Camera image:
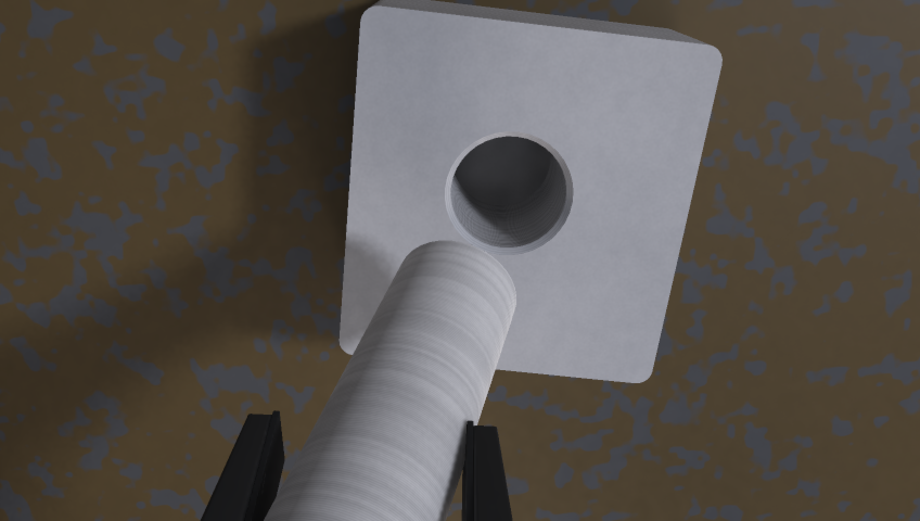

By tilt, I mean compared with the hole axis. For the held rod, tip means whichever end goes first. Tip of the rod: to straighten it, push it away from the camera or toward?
Away
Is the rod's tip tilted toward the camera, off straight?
Yes.
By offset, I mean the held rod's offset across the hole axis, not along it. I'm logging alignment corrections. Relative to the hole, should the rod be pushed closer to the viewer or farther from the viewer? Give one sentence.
It should be pushed closer to the viewer.
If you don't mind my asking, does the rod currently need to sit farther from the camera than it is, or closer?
closer
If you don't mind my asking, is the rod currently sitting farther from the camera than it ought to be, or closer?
farther
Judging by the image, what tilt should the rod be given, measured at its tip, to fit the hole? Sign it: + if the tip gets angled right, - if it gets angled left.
-16°
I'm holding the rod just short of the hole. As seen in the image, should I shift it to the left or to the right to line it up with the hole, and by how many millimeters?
To the right, 14 mm
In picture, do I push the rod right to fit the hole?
Yes
